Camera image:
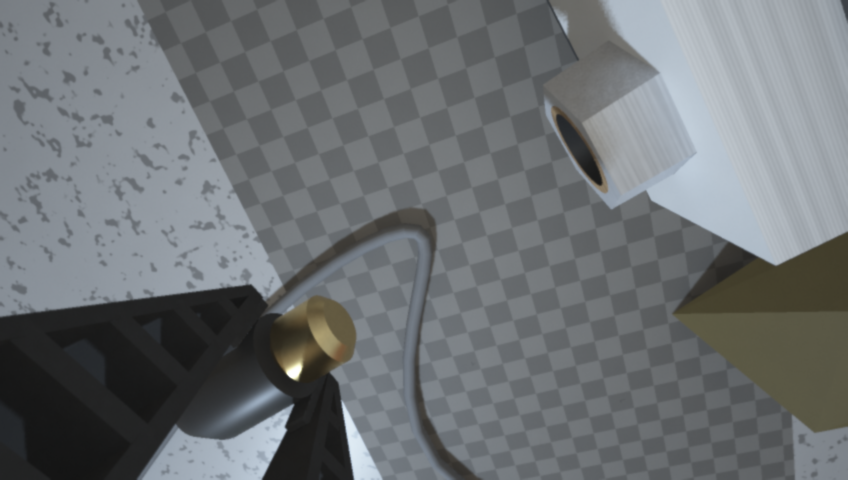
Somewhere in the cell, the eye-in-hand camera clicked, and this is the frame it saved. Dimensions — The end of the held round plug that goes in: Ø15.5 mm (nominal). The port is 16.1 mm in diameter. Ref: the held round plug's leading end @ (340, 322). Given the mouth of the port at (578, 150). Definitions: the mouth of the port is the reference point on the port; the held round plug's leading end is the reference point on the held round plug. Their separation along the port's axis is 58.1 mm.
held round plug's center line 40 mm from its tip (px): (200, 406)
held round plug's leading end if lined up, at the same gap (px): (342, 296)
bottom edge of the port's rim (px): (601, 185)
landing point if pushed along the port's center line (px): (598, 167)

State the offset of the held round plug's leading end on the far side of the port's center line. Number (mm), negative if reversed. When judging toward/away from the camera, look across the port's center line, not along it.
-6.7

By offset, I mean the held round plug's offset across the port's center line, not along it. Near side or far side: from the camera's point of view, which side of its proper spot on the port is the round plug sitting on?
Near side
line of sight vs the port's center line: 80°

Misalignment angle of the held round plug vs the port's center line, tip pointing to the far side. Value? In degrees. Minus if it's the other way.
3

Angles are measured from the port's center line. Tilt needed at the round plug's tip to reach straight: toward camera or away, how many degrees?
Toward, 3°
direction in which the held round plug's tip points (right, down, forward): [0.84, -0.52, -0.18]
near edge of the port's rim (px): (585, 144)
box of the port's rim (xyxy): [555, 113, 602, 185]
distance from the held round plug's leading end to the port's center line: 8.1 mm
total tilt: 3°
